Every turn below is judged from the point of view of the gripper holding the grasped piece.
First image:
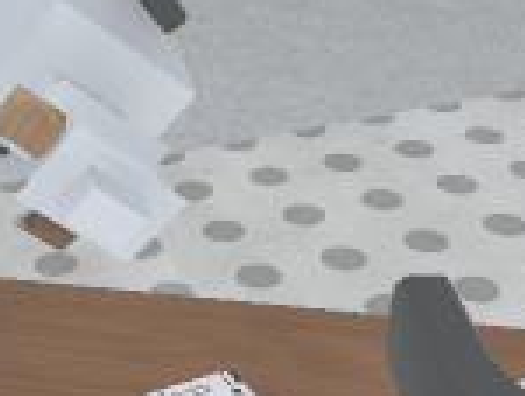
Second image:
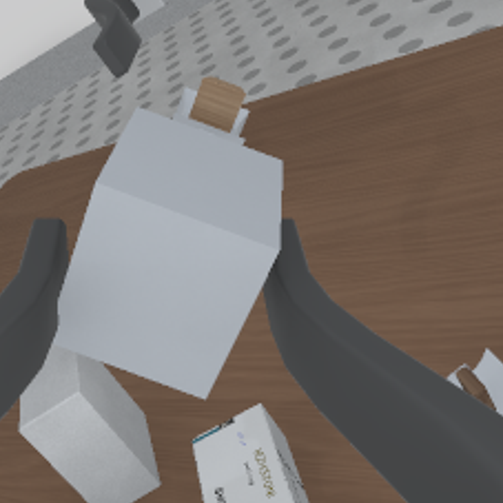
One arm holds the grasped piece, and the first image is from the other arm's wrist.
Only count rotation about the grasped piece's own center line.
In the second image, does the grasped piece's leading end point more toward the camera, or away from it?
away

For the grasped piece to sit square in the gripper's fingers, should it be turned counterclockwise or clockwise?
counterclockwise

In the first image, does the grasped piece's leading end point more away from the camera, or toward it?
toward
